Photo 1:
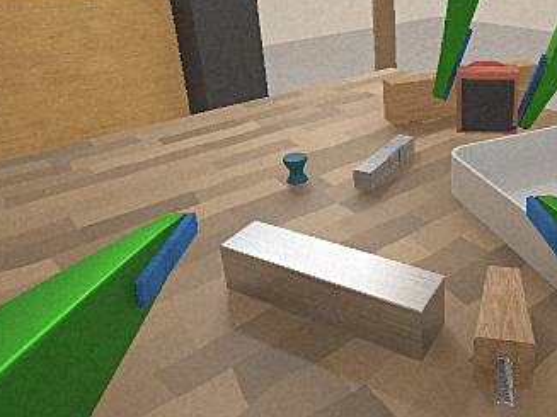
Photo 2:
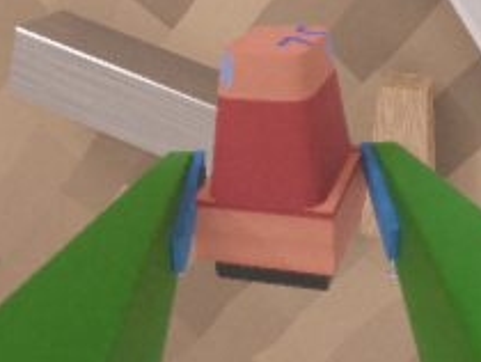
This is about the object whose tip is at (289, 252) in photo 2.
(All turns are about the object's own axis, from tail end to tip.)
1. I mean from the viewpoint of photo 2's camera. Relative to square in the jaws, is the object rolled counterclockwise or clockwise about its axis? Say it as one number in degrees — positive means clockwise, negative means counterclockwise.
+19
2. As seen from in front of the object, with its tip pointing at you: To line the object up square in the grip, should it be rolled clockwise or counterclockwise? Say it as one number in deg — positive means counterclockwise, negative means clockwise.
-19
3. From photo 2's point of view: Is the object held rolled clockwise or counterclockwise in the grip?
clockwise
